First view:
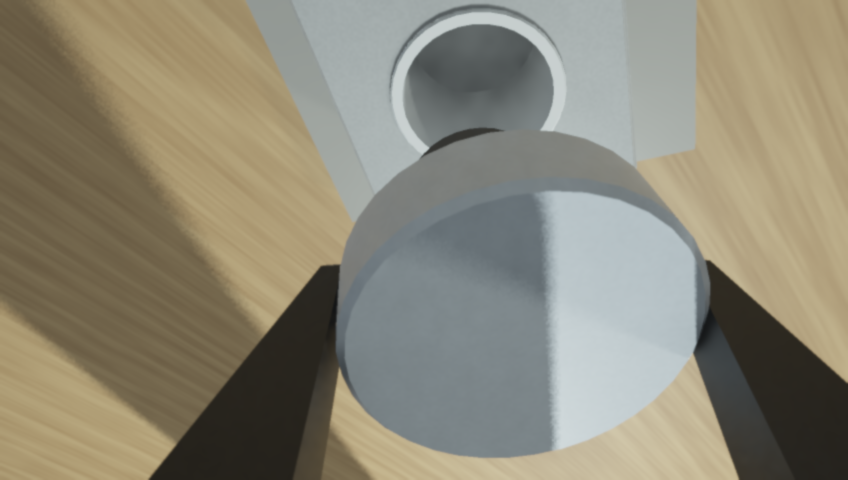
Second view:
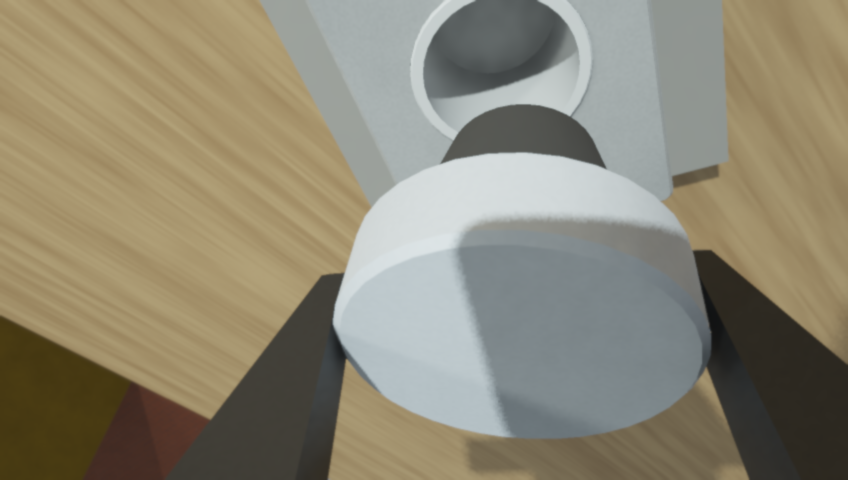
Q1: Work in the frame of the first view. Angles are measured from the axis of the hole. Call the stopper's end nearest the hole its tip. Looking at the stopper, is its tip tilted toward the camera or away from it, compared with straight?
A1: away
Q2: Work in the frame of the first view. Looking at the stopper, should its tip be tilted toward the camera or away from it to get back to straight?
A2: toward
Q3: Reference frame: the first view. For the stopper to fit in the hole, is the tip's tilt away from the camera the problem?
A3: Yes
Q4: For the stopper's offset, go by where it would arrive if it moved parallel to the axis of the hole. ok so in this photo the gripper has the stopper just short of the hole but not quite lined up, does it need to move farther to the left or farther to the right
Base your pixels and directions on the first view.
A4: farther to the right
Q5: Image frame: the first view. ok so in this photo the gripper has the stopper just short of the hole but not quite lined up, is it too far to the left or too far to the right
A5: too far to the left
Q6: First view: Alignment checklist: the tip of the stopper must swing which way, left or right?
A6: right
